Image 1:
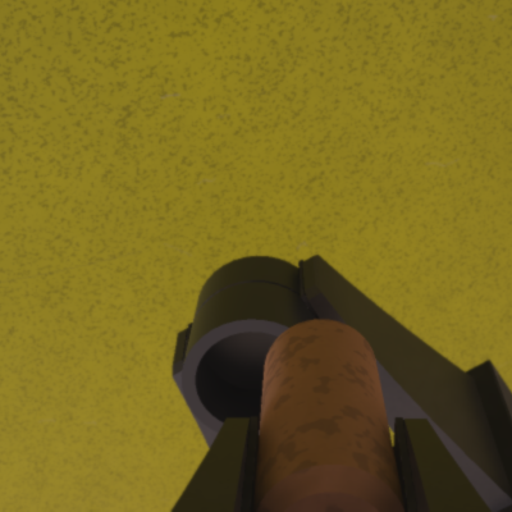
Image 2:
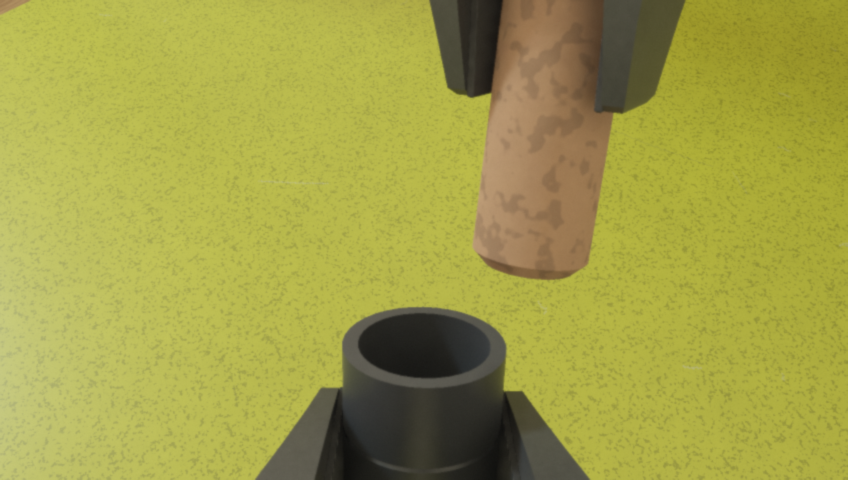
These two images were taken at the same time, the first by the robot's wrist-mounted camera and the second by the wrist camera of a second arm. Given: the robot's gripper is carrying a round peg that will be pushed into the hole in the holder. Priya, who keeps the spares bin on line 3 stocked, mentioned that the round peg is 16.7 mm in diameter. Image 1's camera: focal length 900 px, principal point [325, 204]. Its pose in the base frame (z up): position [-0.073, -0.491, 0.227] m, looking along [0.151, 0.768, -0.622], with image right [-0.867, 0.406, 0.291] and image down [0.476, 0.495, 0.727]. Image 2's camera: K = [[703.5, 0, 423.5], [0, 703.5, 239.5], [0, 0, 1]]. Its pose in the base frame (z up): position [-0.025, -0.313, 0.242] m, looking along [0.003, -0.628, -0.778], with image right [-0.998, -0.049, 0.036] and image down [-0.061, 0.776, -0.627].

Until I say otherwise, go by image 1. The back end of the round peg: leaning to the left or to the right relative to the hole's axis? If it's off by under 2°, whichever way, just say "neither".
neither

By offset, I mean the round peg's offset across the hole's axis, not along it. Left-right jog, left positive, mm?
10.4 mm

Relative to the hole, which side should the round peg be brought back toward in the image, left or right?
Left

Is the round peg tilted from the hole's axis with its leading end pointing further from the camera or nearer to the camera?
Further

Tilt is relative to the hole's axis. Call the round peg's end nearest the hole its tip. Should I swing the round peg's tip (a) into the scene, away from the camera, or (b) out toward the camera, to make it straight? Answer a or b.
b

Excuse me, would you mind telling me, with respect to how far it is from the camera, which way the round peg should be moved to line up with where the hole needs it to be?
Farther from the camera

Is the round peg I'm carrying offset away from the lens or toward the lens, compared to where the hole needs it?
It's offset toward the lens.
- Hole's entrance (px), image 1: [253, 382]
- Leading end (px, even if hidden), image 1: [320, 365]
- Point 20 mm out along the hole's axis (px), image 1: [246, 460]
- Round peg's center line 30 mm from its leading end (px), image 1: [326, 477]
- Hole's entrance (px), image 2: [424, 342]
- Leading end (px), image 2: [528, 265]
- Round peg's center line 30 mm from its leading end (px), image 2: [559, 52]
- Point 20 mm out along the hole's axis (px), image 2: [428, 212]
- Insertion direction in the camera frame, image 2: [-0.03, 0.94, 0.35]
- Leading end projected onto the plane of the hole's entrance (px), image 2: [521, 334]
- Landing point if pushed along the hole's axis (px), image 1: [319, 327]

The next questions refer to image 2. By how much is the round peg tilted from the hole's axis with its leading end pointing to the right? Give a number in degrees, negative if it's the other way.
-4

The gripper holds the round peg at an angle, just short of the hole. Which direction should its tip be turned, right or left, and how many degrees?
Right, 4 degrees

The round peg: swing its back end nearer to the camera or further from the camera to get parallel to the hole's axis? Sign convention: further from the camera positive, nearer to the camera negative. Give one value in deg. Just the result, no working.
-6

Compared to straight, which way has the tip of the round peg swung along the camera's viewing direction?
Toward the camera
